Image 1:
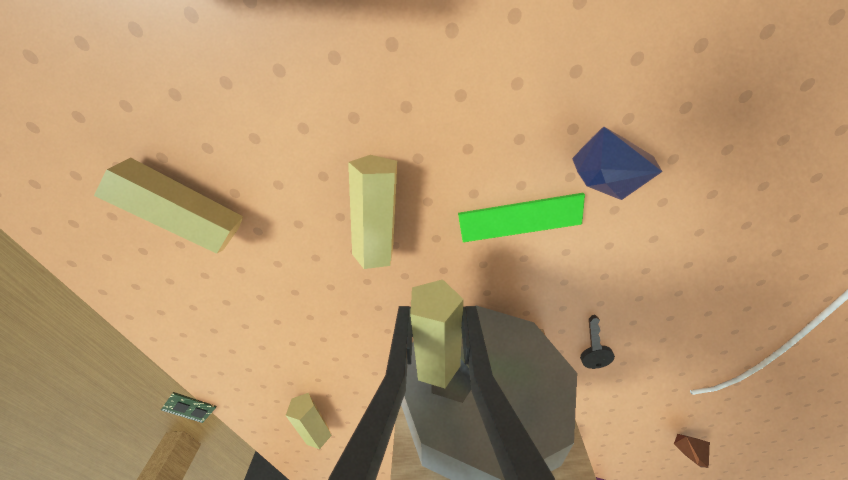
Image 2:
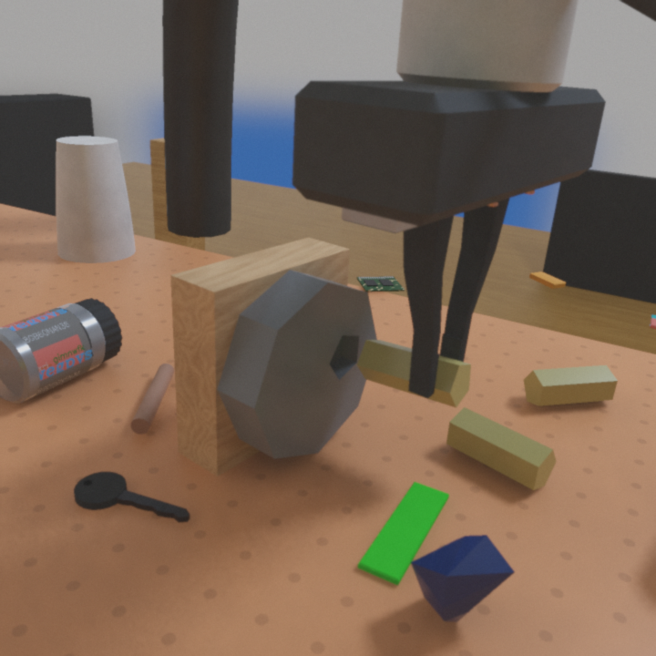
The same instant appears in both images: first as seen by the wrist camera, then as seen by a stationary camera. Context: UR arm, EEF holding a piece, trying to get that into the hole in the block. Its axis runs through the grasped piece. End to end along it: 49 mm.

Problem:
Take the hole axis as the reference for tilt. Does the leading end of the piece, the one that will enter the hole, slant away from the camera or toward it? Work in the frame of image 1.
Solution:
away
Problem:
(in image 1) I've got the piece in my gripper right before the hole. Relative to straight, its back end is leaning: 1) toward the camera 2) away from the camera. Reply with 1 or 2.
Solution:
1
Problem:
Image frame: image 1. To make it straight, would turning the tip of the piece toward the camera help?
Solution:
Yes
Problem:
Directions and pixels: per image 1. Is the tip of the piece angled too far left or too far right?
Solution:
Too far right
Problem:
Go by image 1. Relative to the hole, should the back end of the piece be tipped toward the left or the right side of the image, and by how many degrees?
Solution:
Toward the right side, 2 degrees
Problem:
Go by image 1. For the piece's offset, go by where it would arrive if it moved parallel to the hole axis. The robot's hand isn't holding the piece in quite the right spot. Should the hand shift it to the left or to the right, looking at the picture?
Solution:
It should shift it to the right.
